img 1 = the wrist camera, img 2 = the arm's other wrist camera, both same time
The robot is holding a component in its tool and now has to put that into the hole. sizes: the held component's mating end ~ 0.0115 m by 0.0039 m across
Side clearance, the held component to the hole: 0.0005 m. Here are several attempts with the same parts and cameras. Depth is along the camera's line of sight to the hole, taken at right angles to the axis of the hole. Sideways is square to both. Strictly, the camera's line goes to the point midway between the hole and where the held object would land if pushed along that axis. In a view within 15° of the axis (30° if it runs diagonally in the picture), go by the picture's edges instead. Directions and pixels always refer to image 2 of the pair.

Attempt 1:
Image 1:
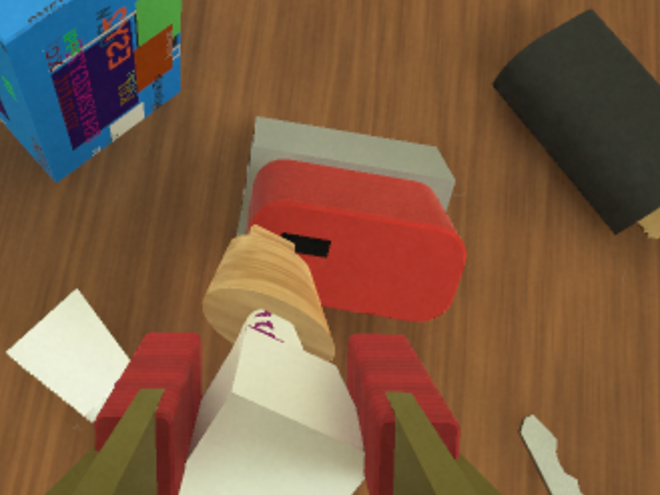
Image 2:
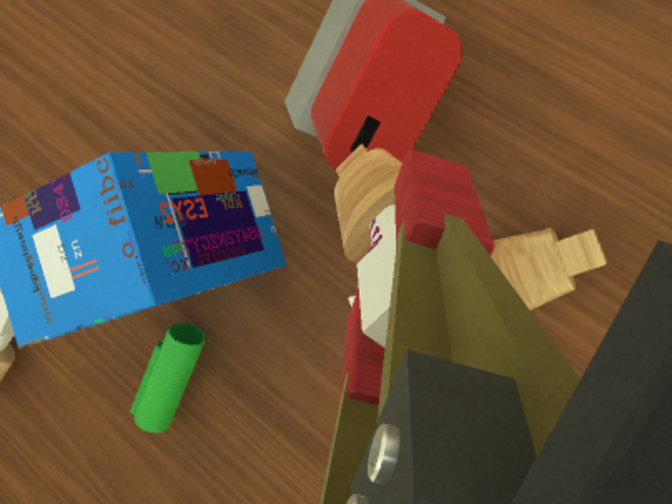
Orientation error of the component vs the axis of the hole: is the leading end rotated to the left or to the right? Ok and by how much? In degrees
1.9° left
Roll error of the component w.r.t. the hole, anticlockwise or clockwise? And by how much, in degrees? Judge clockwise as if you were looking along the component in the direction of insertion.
18.0° clockwise
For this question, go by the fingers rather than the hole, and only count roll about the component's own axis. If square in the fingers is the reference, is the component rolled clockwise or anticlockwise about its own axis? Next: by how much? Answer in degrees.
28.5° clockwise
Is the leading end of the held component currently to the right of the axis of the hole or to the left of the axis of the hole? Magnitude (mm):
7.0 mm left

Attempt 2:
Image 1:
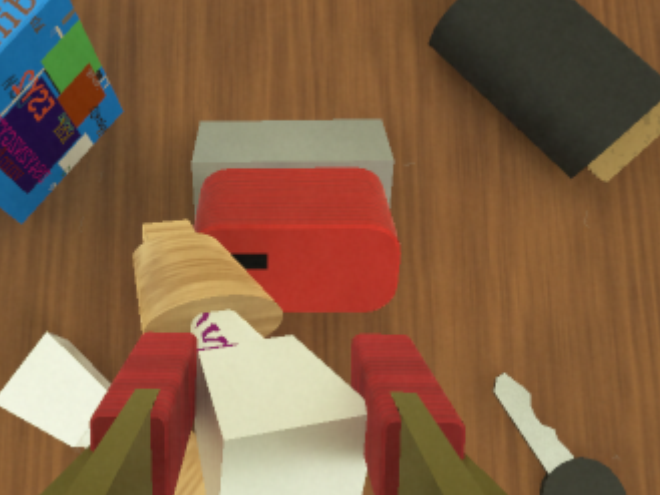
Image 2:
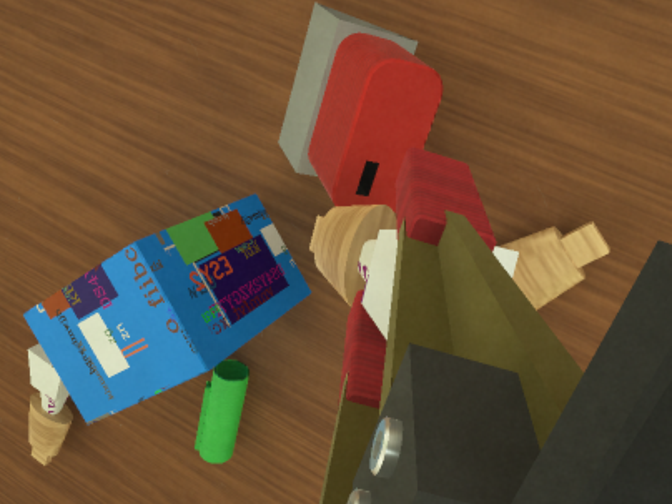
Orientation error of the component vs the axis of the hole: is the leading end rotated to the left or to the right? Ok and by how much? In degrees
15.0° left
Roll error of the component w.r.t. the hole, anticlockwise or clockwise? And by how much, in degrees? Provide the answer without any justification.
5.0° clockwise
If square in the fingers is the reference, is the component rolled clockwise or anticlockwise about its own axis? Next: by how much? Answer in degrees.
5.2° clockwise
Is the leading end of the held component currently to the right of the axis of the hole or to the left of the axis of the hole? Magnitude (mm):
22.9 mm left

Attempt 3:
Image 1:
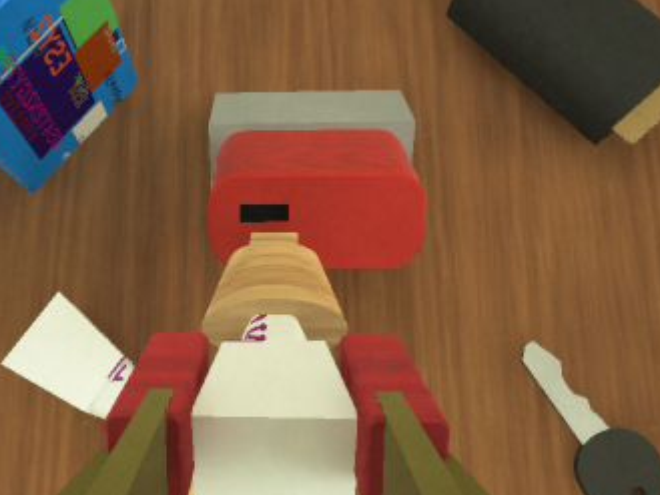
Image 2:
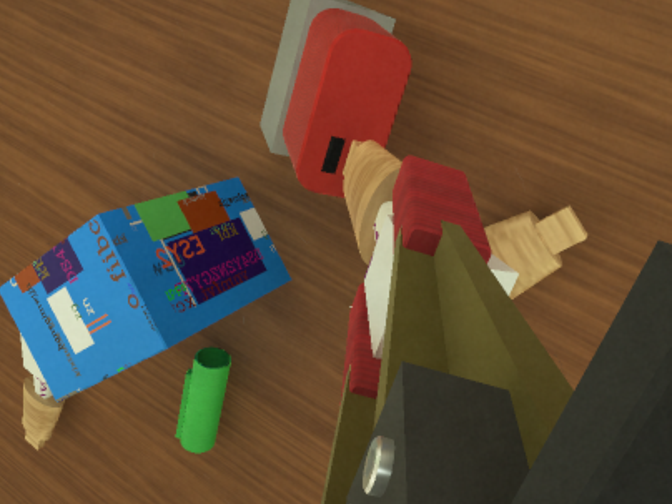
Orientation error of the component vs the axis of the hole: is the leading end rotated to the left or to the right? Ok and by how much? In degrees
0.0°
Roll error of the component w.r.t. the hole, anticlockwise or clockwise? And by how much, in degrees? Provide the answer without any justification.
0.0°
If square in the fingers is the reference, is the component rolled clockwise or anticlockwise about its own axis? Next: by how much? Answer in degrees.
0.0°
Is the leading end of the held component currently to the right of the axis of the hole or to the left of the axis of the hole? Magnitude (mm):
5.3 mm right
